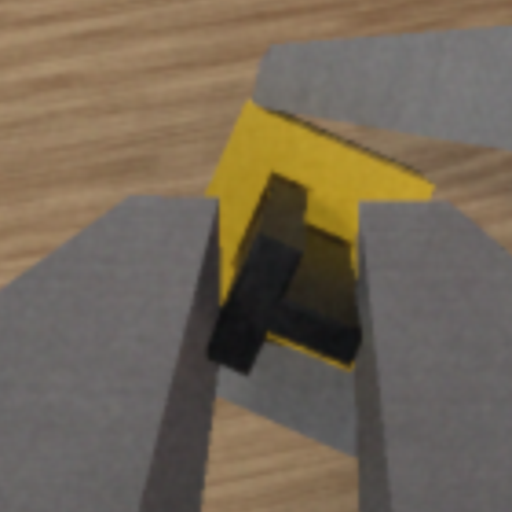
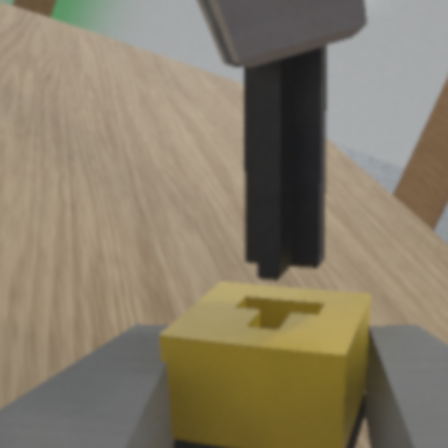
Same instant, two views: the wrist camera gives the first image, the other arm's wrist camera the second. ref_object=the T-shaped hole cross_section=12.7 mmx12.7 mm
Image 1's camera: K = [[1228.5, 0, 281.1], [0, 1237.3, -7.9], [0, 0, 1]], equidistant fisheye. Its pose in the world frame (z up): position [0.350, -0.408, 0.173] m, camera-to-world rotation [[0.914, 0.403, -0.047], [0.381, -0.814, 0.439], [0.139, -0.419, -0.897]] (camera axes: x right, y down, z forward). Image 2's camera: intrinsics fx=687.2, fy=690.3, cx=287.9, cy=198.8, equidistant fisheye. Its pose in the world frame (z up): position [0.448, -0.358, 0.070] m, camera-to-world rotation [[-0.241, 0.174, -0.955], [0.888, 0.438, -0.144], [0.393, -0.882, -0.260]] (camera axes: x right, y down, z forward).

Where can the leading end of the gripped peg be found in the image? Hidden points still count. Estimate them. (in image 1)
[300, 242]
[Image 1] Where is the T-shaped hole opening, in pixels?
[298, 239]
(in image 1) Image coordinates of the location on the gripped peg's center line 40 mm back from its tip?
[295, 310]
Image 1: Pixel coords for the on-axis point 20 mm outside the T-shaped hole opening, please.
[296, 266]
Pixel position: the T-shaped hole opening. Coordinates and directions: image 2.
[274, 313]
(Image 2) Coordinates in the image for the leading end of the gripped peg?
[278, 270]
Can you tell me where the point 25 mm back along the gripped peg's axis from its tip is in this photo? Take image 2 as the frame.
[279, 92]
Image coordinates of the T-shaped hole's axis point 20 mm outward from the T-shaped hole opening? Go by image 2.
[274, 175]
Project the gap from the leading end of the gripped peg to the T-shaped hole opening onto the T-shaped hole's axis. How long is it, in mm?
6.5 mm
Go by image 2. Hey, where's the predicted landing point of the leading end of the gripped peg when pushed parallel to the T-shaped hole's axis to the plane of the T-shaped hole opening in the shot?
[278, 313]
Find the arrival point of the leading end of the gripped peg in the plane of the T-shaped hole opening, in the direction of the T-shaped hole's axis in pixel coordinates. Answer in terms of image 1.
[300, 234]
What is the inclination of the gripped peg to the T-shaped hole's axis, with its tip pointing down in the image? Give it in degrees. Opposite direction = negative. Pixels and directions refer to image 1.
0
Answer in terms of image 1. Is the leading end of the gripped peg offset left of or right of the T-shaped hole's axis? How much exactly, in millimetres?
right, 0.3 mm
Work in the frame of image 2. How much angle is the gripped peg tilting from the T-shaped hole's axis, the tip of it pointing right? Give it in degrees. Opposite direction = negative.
0
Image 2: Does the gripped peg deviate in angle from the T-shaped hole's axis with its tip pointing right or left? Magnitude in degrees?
0 degrees
